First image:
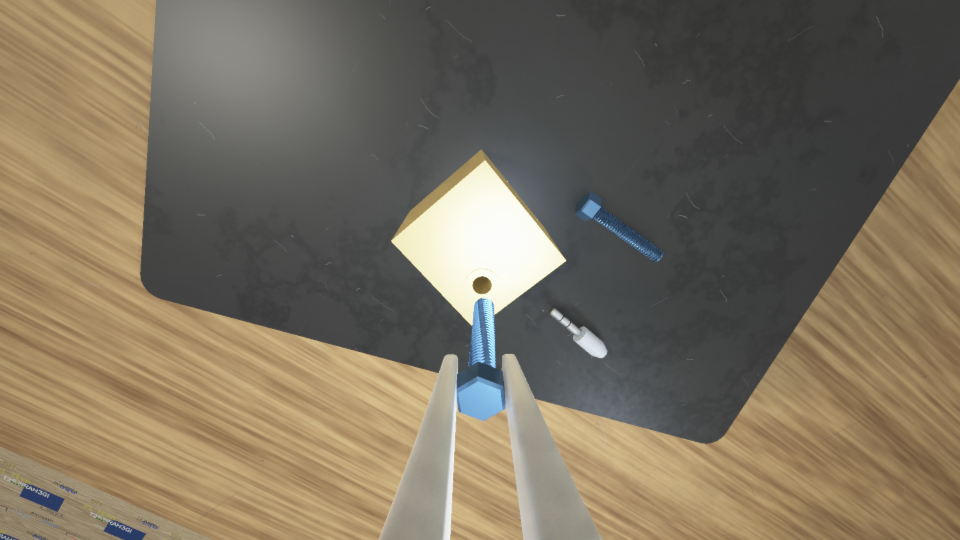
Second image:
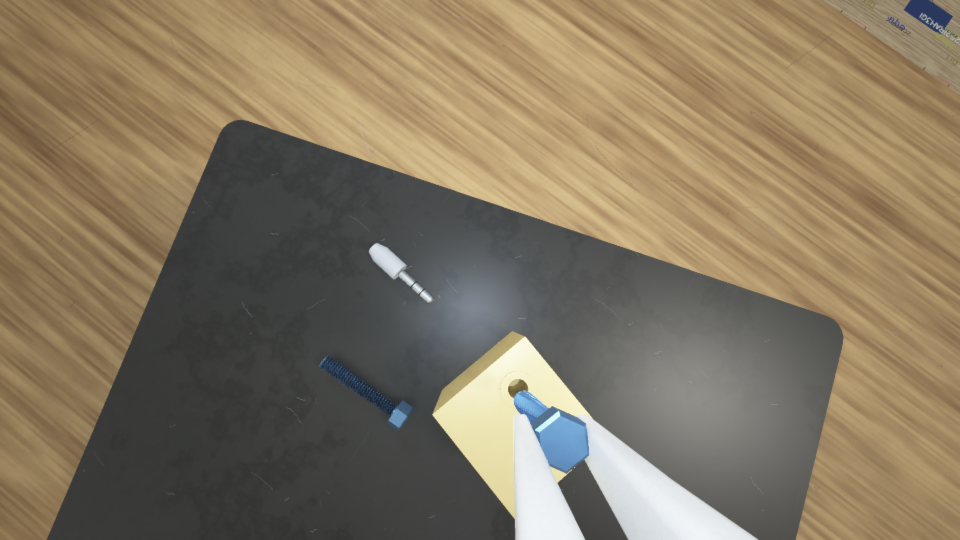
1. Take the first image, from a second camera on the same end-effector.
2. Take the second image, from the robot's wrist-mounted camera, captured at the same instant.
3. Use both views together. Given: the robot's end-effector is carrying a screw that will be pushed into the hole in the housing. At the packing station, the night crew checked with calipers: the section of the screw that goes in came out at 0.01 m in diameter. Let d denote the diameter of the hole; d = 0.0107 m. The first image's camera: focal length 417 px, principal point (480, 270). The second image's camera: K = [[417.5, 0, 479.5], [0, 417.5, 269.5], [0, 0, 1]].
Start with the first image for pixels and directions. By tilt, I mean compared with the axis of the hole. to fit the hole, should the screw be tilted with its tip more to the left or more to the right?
left

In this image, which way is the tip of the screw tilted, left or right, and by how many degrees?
Right, 3 degrees
